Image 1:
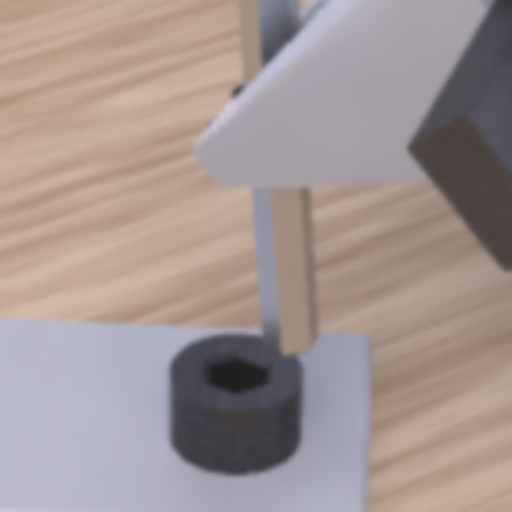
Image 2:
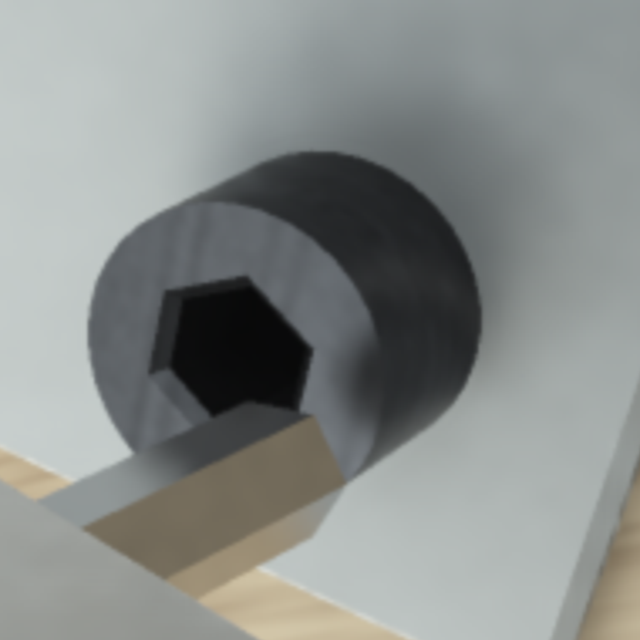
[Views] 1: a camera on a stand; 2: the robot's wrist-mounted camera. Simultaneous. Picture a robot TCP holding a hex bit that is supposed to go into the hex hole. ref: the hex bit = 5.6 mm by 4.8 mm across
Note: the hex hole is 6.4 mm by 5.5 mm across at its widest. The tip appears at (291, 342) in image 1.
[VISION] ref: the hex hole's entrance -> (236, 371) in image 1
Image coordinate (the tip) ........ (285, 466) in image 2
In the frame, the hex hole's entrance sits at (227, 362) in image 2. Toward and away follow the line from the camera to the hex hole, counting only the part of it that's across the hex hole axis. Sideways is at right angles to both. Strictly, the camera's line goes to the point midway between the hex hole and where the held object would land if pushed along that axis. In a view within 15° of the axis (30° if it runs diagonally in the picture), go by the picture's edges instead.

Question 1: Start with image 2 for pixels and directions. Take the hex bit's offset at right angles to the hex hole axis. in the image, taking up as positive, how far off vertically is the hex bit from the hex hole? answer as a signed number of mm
-5 mm

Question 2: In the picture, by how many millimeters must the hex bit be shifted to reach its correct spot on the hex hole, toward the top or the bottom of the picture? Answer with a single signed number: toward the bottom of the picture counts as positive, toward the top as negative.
-5 mm

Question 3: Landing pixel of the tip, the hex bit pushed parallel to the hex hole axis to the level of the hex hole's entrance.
(343, 428)

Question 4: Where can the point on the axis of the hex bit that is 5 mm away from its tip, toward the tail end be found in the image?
(203, 508)

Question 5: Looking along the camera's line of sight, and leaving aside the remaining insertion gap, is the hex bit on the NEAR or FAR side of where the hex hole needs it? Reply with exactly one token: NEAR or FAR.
NEAR

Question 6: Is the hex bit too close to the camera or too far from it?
Too close

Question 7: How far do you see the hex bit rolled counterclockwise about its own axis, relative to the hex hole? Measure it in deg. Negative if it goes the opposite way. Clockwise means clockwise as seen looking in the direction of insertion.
-16

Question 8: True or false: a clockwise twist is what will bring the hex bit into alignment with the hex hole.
False

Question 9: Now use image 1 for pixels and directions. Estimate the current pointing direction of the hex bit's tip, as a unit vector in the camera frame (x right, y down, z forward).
[0.05, 0.85, 0.52]

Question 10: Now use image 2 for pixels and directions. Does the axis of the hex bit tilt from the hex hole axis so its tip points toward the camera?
Yes

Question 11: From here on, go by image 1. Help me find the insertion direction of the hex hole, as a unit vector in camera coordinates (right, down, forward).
[-0.03, 0.84, 0.54]

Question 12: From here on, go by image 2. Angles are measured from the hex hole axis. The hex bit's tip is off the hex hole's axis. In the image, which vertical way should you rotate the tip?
Up

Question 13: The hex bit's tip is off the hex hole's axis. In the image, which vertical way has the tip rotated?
Down

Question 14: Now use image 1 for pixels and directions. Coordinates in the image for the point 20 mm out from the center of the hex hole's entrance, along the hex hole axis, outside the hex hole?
(240, 196)

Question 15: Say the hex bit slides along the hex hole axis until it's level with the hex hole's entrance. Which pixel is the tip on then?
(290, 378)

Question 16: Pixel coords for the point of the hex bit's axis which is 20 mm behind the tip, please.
(279, 162)

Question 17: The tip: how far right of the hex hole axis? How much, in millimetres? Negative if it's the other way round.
5

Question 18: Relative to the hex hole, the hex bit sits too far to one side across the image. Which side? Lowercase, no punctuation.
right

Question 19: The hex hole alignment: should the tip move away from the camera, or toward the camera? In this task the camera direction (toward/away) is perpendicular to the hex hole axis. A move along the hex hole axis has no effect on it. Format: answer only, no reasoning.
Away

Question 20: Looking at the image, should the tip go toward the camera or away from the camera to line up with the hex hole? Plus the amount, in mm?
1 mm away
